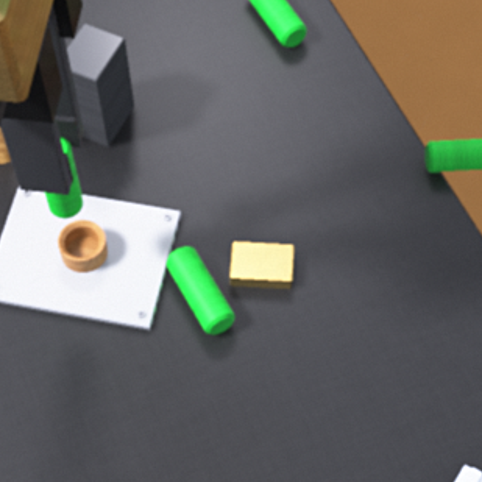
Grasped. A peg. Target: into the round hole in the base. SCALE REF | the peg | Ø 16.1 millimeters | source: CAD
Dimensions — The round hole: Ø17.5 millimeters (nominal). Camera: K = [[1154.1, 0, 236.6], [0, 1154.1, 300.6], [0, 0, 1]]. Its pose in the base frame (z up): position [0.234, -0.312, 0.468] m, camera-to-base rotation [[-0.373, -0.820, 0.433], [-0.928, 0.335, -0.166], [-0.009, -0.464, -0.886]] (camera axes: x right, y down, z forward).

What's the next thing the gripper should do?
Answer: Move the peg 2.8 mm right and 5.4 mm away from the camera. Then slide it straight in.

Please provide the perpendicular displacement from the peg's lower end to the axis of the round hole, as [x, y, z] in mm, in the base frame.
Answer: [5.1, -3.3, 0.0]

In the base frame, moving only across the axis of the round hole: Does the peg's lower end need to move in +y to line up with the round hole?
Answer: no

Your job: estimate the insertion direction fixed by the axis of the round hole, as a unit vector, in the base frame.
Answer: [0.00, 0.00, -1.00]

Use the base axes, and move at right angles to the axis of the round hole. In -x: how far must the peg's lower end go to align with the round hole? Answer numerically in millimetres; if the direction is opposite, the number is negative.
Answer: -5.1
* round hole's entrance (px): (81, 239)
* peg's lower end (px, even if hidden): (66, 205)
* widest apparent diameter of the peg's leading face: 29 px
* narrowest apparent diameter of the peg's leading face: 24 px
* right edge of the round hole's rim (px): (98, 235)
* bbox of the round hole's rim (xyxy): [63, 224, 98, 255]
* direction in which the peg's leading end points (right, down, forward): [0.01, 0.46, 0.89]
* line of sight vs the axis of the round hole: 32°
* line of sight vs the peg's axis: 33°
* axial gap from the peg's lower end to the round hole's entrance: 40.8 mm
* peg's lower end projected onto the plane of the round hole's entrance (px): (78, 250)
